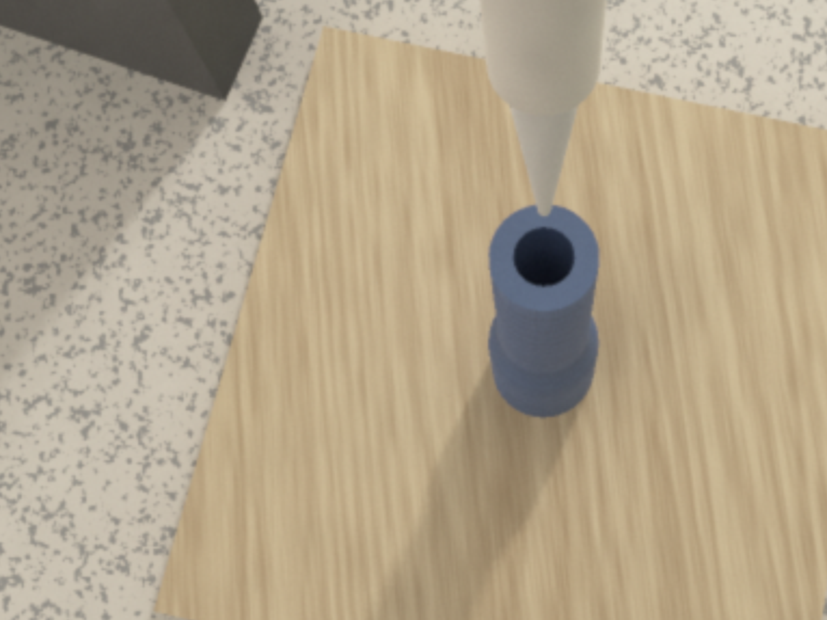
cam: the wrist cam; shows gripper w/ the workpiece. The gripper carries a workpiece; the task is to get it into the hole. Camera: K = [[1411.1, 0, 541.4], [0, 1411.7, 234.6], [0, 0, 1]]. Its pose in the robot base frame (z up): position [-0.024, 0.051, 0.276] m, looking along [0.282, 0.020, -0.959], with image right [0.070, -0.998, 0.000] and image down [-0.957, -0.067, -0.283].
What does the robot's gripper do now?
Move the workpiece 1.9 mm away from the camera. Then slide it straight in.
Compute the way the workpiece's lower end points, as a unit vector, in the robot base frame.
[0.00, 0.00, -1.00]
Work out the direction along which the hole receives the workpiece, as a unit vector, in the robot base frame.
[0.00, 0.00, -1.00]
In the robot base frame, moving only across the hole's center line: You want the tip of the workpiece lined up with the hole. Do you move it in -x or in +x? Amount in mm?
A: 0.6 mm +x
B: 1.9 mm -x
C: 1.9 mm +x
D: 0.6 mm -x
C
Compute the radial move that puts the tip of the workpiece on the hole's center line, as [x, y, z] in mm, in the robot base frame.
[1.9, 0.1, 0.0]
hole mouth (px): (544, 256)
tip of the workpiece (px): (544, 209)
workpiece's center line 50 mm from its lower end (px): (543, 35)
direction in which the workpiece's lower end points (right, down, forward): [0.00, 0.28, 0.96]
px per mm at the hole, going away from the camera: 6.9
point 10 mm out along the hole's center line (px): (544, 236)
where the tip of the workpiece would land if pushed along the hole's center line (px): (544, 270)
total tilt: 0.2°
